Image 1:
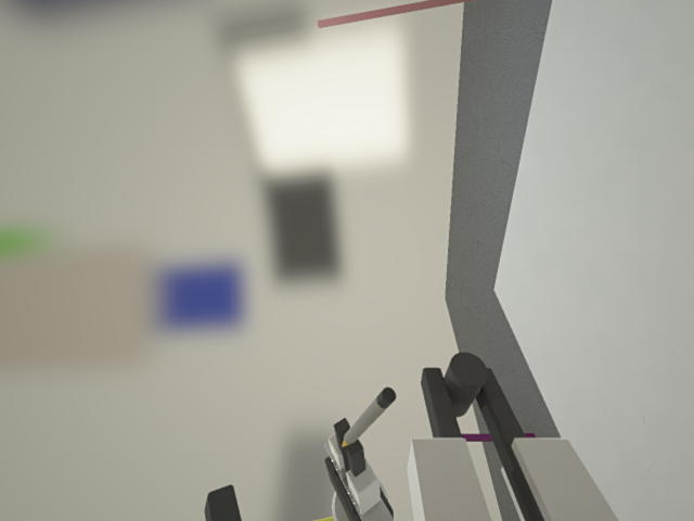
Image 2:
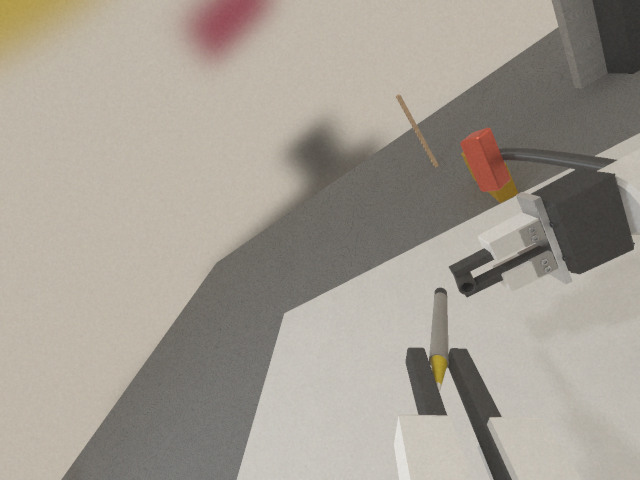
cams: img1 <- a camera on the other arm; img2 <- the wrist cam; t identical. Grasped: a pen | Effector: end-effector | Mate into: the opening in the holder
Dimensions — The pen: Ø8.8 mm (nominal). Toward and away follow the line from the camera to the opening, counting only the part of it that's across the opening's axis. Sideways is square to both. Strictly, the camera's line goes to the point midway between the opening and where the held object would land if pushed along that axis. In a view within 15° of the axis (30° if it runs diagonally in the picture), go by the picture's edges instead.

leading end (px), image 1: (389, 393)
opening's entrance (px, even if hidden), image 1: (452, 400)
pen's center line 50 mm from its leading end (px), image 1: (363, 423)
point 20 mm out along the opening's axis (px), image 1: (444, 418)
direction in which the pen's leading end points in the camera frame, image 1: [0.29, -0.69, -0.66]
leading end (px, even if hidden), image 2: (440, 292)
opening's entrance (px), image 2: (467, 288)
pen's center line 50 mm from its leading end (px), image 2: (439, 325)
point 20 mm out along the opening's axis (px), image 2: (473, 303)
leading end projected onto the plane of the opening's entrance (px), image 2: (435, 271)
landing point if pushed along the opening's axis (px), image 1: (394, 368)
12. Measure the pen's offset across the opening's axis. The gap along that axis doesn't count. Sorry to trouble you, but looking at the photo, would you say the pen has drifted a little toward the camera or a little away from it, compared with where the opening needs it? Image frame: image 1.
away
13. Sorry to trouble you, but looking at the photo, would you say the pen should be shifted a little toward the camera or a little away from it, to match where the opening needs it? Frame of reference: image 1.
toward
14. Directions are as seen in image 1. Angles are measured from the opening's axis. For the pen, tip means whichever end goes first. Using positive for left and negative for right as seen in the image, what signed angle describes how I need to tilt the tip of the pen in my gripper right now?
16°
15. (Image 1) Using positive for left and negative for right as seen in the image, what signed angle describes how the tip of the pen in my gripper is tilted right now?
-16°
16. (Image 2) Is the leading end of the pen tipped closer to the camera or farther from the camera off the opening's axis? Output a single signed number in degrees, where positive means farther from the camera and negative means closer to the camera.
+16
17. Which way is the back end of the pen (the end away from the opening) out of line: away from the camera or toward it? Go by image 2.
Toward it
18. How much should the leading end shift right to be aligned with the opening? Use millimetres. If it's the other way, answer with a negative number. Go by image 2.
+20
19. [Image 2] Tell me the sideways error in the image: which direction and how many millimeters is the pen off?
Left, 20 mm
